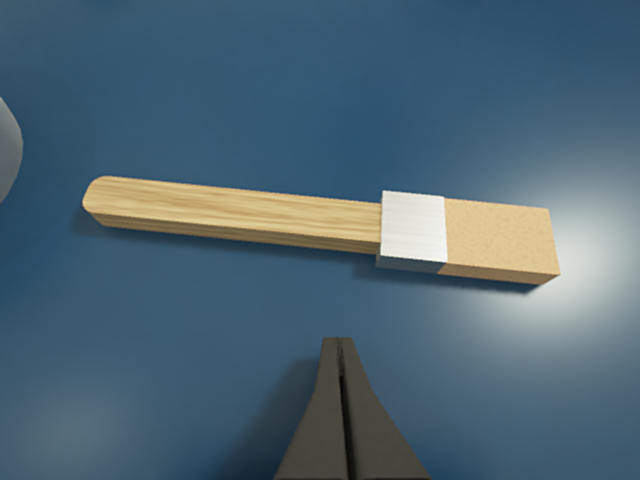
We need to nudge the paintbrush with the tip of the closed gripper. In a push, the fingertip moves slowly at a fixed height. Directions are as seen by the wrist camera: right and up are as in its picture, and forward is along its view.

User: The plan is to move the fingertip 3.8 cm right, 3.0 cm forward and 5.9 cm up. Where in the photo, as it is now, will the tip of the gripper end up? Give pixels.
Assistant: (418, 200)

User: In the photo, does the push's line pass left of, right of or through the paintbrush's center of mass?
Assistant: Right of it

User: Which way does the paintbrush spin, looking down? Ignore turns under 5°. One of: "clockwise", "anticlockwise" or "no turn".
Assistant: anticlockwise

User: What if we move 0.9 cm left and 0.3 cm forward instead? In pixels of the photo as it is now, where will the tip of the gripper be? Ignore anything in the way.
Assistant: (311, 350)

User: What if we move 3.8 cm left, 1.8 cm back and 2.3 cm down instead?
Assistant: (216, 443)

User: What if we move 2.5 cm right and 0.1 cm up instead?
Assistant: (403, 350)

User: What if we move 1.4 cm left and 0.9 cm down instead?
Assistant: (298, 378)
